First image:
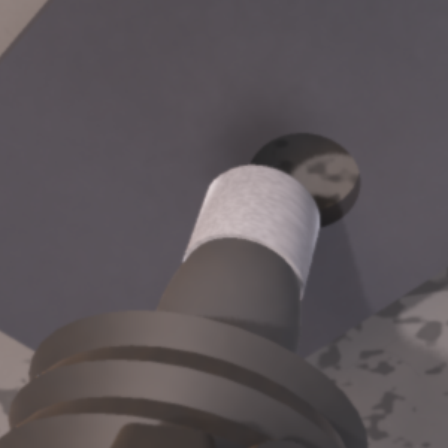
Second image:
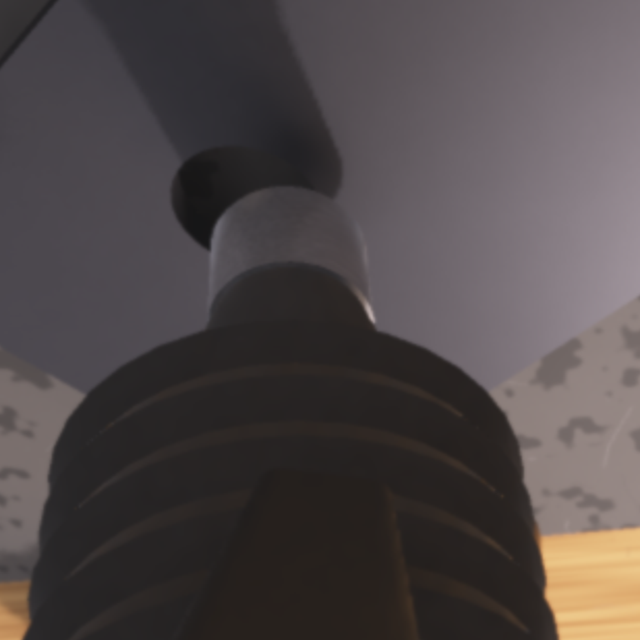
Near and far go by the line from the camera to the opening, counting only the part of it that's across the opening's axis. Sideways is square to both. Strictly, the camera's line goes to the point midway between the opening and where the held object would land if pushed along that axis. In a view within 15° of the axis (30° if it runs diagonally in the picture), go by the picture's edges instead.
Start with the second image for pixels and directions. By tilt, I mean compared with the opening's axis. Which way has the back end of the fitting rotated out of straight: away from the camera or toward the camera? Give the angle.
Toward the camera, 8°

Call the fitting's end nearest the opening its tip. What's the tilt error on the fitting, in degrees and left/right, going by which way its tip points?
7° left

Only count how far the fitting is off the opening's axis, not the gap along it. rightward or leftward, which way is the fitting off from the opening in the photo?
rightward
